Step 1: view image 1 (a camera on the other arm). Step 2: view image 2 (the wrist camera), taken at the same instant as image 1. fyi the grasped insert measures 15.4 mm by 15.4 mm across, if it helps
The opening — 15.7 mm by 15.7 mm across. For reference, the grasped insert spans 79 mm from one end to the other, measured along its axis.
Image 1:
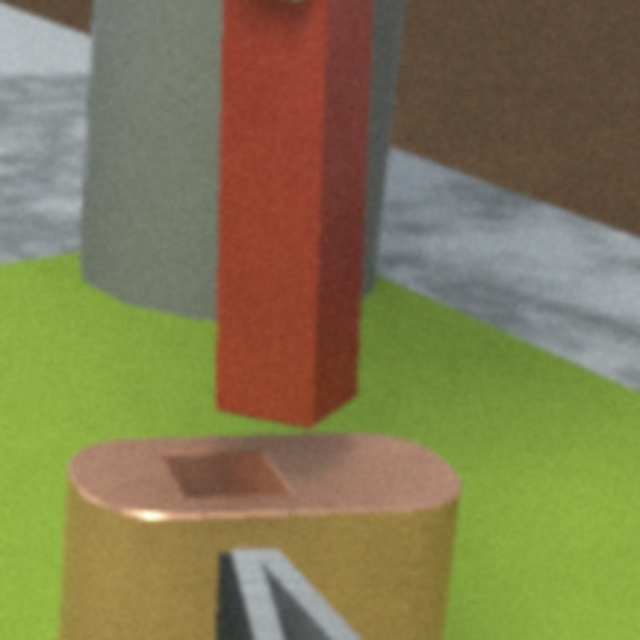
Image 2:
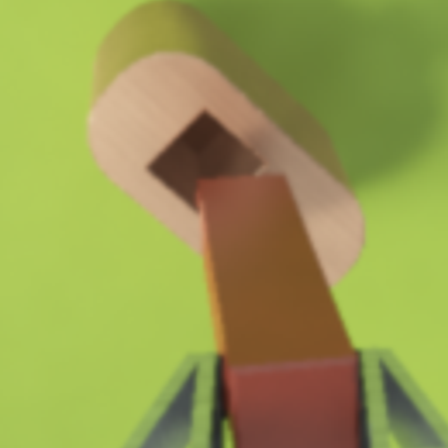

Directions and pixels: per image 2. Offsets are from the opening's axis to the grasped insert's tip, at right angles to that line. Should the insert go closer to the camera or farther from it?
Closer
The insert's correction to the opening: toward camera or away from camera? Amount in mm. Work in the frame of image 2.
Toward camera, 7 mm.
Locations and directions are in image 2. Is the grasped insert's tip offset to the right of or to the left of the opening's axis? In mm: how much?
Right, 5 mm
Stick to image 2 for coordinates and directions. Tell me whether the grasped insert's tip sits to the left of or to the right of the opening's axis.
Right
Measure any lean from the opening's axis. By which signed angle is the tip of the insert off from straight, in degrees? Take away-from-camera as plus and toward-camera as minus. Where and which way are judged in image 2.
+3.7°
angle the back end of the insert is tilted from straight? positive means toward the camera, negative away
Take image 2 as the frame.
+3.7°
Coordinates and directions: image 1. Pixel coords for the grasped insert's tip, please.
[286, 406]
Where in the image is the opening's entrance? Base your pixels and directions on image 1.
[225, 473]
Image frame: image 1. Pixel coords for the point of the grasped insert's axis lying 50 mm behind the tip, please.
[296, 66]
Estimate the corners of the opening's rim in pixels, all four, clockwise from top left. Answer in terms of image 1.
[160, 453], [261, 450], [292, 493], [187, 496]
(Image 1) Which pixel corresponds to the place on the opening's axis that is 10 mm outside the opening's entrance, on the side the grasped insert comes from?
[230, 410]
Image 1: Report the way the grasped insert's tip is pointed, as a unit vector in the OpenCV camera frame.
[0.03, 0.95, 0.30]
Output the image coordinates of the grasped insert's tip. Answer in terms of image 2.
[243, 216]
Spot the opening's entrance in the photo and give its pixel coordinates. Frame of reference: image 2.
[206, 166]
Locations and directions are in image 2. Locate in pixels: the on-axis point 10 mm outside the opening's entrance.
[209, 185]
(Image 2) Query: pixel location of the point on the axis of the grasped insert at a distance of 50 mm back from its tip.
[272, 328]
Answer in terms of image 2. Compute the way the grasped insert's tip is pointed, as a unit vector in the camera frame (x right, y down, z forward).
[-0.11, -0.31, 0.95]
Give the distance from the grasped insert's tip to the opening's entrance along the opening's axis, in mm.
10 mm
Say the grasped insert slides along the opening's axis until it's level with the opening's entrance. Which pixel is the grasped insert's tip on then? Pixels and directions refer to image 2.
[238, 195]
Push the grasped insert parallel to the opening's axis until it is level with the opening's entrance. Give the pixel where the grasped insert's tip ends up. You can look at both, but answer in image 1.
[280, 471]
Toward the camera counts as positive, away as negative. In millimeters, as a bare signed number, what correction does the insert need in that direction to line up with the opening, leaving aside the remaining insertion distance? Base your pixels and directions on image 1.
2
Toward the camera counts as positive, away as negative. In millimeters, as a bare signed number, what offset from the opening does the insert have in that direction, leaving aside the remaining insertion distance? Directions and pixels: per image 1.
-2
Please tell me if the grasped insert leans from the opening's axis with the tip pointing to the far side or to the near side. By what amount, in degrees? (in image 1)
Near side, 1.8°
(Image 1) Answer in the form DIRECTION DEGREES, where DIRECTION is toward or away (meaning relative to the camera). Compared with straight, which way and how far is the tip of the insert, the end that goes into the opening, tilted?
toward 1.8
